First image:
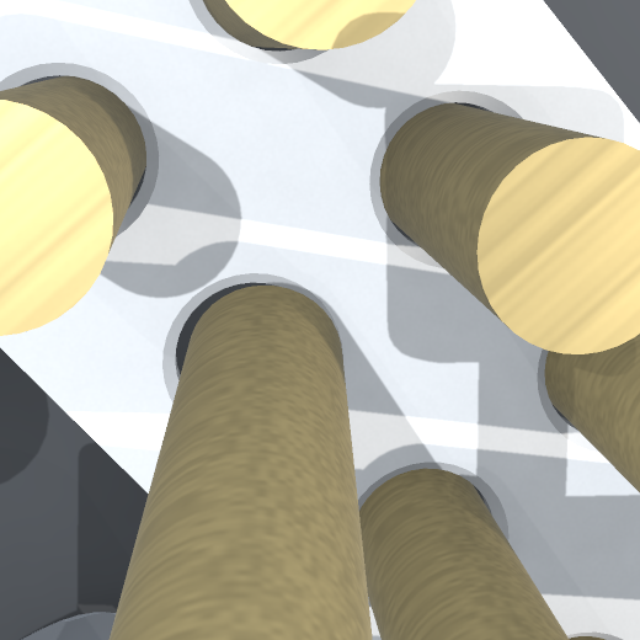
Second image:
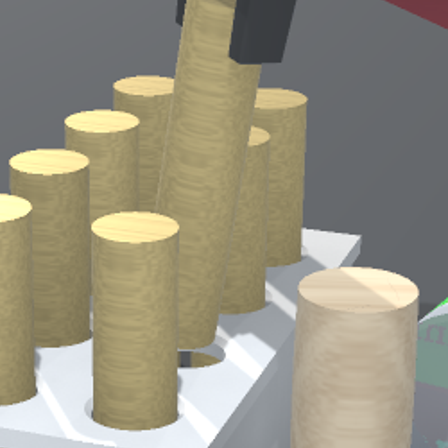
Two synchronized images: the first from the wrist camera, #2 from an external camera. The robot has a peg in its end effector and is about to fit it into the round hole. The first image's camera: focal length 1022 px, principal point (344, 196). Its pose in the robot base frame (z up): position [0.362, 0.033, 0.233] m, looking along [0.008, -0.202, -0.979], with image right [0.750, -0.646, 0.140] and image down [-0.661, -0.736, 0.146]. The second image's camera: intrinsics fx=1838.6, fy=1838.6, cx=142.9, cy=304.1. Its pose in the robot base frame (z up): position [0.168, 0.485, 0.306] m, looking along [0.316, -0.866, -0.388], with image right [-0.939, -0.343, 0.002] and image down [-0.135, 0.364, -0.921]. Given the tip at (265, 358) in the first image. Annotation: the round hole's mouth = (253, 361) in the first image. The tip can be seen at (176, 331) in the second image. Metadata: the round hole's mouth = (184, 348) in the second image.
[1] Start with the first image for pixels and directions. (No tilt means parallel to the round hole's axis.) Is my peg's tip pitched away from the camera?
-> No.
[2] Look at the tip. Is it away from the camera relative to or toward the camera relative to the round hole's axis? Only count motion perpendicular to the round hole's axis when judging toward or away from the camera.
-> toward
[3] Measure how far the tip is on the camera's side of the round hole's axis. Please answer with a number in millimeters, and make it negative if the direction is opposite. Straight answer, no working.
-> 1.9
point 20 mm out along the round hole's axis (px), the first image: (261, 403)
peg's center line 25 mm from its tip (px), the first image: (259, 432)
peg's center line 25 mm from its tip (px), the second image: (188, 258)
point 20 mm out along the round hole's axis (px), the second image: (185, 289)
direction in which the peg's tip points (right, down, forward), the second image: [-0.14, 0.90, 0.42]
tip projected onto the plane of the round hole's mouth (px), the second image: (176, 348)
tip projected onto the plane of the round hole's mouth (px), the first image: (263, 347)
